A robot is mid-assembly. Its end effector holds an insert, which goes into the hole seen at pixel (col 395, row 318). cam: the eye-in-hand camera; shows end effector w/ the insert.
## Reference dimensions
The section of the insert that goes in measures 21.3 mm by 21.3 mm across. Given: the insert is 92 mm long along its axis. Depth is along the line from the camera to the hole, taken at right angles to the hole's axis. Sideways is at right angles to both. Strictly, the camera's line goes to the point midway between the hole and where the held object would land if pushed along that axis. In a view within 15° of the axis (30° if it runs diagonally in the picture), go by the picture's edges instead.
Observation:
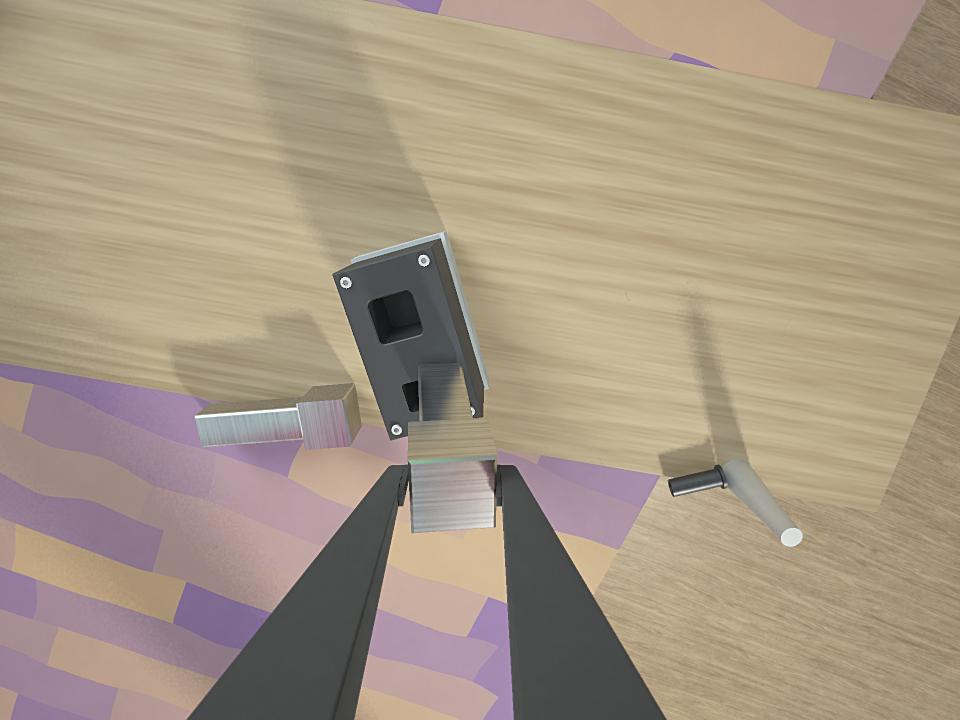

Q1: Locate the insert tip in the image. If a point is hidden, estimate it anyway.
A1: (440, 383)
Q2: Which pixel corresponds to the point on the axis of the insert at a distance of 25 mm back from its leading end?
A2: (443, 406)
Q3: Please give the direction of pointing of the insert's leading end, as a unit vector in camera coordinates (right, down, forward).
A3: [-0.11, -0.38, 0.92]
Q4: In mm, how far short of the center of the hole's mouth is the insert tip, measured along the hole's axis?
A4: 4 mm
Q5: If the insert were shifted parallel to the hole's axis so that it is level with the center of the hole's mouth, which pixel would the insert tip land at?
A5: (440, 381)
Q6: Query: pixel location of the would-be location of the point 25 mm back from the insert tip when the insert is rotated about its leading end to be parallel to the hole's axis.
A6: (435, 401)
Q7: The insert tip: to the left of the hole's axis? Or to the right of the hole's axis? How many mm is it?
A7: 33 mm right
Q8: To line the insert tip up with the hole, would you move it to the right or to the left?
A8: Left
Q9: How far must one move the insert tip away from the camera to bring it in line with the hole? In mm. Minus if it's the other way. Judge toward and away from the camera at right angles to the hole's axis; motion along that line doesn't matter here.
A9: -19
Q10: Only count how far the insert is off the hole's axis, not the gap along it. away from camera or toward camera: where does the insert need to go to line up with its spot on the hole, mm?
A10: toward camera, 19 mm
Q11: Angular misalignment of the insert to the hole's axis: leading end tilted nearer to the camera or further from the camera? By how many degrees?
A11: 2.5 deg nearer
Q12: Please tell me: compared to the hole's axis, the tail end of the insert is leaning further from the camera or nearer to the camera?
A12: Further
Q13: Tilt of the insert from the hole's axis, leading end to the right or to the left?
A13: Left
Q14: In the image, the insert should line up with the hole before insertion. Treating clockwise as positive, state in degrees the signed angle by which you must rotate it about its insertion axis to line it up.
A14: -15.7°
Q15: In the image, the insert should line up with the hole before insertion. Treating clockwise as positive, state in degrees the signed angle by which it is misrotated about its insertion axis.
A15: +15.7°
